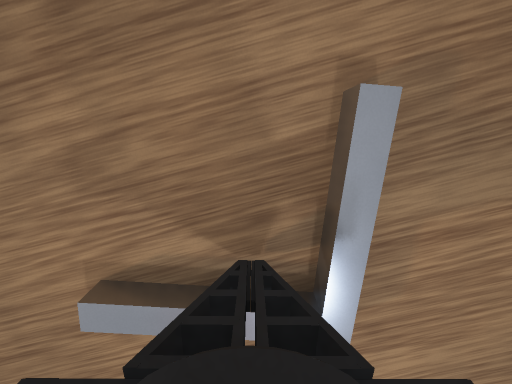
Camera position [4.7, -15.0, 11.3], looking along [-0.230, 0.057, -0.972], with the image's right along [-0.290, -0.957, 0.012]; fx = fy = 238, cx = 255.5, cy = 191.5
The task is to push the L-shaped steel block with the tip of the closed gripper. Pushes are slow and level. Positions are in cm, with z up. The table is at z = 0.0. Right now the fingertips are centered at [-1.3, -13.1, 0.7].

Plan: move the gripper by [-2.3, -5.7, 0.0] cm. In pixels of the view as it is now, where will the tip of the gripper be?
[374, 273]

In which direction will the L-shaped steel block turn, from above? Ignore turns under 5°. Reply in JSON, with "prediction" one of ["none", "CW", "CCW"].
{"prediction": "none"}
